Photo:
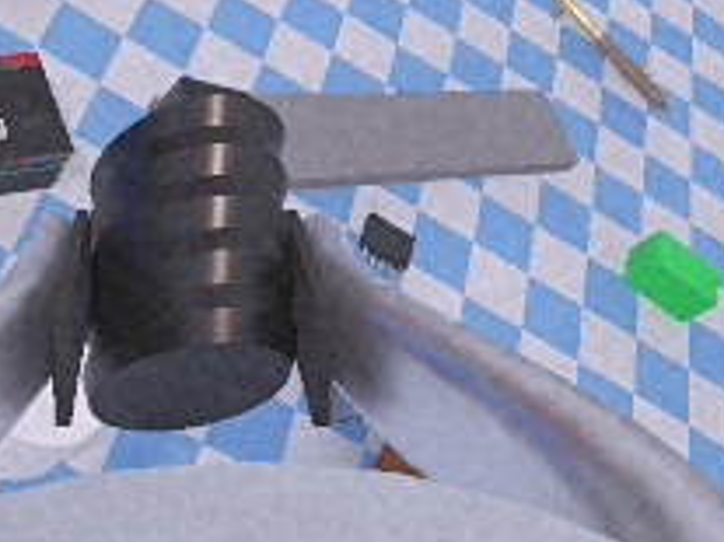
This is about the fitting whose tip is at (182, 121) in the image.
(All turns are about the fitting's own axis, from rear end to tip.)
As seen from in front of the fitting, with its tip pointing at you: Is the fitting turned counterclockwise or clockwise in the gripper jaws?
counterclockwise

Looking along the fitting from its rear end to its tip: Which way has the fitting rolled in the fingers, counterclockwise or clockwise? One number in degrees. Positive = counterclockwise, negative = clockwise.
-24
